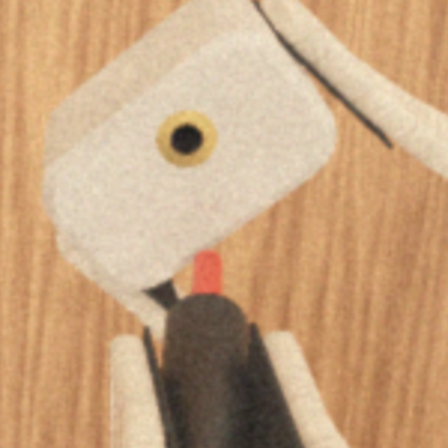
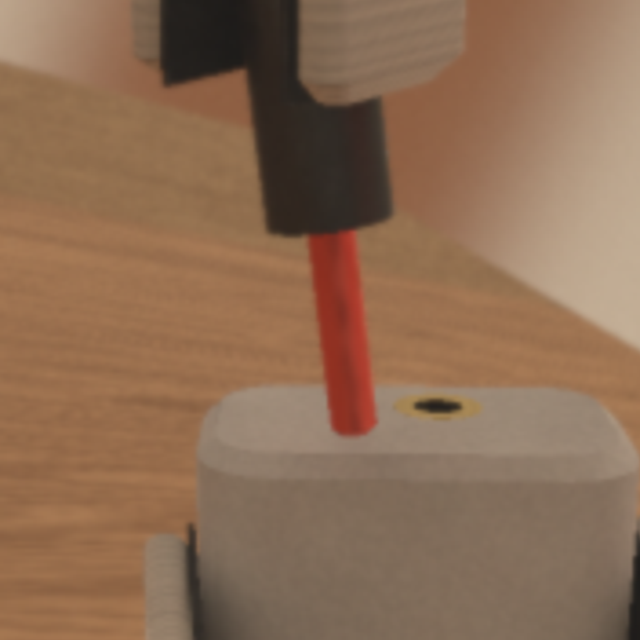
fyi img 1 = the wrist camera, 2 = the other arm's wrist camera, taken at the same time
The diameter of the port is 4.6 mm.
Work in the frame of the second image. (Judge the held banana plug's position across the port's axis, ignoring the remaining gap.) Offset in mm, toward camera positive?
15.6 mm
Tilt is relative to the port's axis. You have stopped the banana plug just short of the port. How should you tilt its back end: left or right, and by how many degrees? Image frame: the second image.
Right, 7.4°
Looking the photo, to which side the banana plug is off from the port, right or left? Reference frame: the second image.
Left
